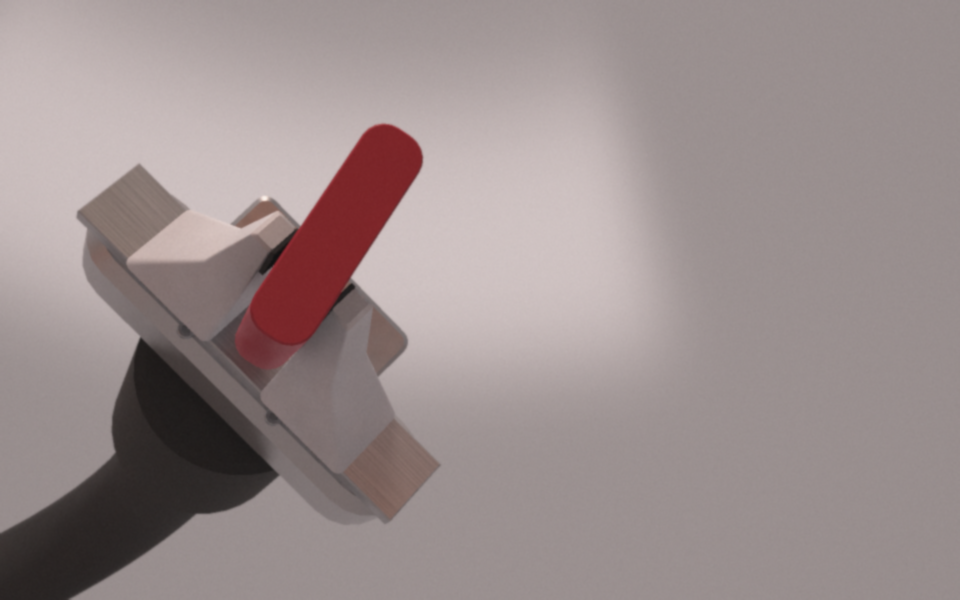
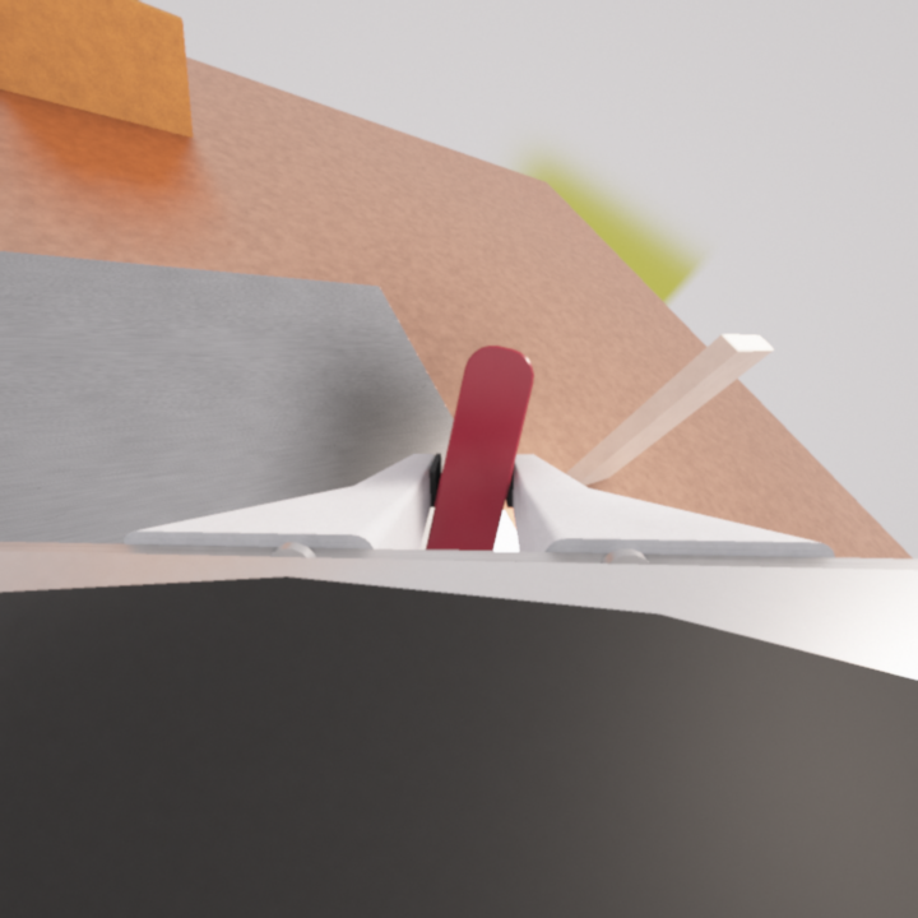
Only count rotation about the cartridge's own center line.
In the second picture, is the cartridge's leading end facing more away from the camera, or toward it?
Away

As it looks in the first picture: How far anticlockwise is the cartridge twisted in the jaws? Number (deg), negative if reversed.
13

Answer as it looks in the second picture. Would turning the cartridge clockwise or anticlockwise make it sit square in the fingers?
Anticlockwise
